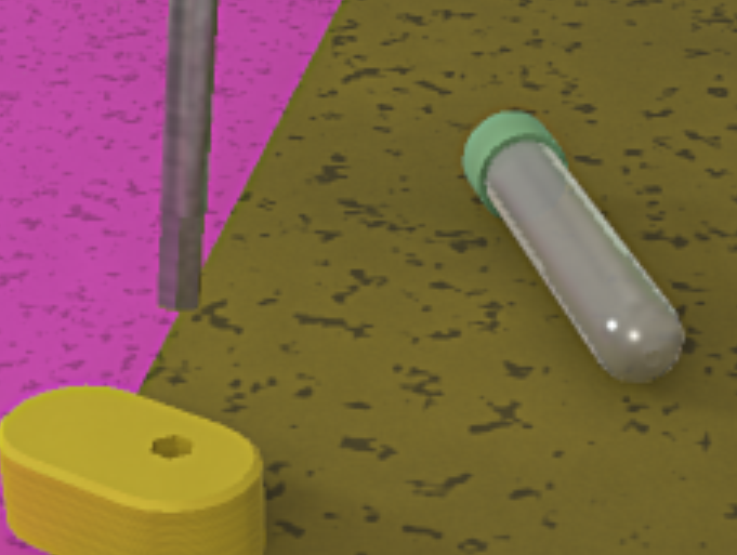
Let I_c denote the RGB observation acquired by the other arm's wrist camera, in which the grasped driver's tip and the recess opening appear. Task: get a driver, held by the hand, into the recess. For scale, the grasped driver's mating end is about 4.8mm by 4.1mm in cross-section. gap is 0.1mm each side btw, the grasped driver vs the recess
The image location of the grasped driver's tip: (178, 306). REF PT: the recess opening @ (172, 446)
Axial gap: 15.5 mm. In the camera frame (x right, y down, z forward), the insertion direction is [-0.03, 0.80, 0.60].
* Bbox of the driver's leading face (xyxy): [157, 300, 199, 313]
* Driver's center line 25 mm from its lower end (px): (190, 59)
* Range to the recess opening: 20.8 cm
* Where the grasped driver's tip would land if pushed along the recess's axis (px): (186, 435)
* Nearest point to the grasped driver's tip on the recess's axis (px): (163, 316)
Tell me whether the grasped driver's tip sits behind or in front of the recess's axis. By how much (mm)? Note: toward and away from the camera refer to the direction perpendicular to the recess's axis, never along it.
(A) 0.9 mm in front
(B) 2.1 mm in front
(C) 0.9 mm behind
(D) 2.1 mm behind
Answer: D
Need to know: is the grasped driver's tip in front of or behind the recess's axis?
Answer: Behind
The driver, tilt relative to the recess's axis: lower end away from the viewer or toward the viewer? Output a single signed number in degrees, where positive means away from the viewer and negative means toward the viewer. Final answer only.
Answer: -10
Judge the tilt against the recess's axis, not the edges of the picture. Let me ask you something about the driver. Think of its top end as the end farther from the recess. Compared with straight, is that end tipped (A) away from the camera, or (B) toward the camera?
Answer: A
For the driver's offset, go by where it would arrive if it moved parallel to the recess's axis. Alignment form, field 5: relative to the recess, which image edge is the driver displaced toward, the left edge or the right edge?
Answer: Right edge
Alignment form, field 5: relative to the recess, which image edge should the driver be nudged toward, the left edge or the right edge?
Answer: Left edge
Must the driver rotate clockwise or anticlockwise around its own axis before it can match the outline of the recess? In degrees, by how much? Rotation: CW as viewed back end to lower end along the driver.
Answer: Hard to tell from this view: probably between 24 degrees clockwise and 9 degrees anticlockwise. I'd look again from closer, or from another side.
